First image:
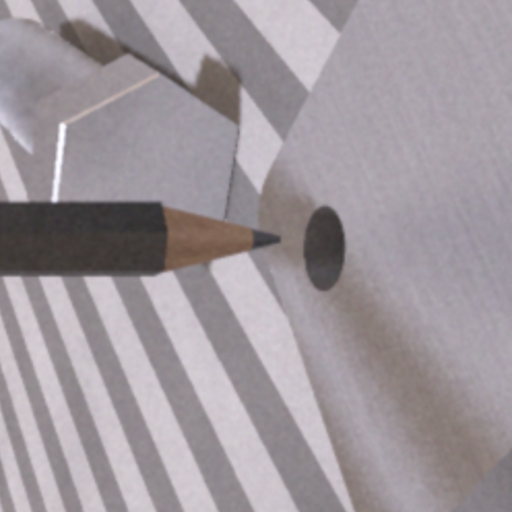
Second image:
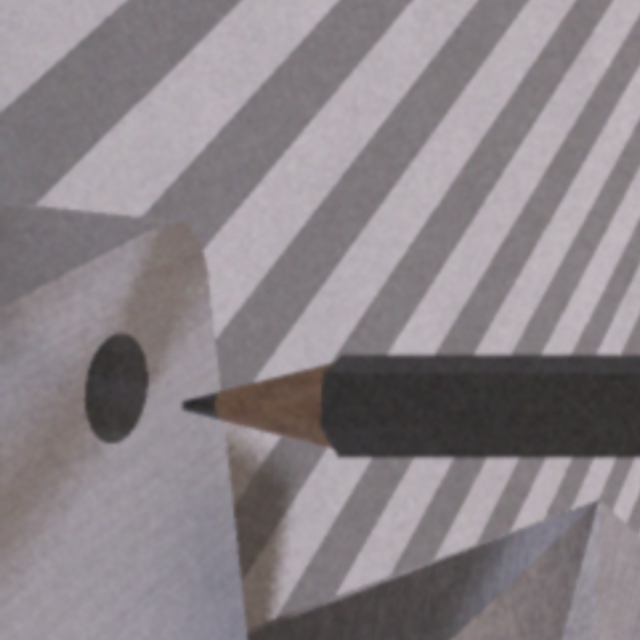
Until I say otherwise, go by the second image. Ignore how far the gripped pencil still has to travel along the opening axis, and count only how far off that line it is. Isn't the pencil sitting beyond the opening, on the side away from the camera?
Yes

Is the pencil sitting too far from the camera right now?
Yes

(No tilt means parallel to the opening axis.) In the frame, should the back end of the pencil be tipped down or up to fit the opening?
down

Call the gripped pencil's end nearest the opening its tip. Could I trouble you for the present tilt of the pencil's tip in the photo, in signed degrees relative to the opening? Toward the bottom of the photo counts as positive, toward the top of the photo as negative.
+6°

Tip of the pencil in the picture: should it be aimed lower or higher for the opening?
higher

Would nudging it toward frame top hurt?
No

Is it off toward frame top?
No
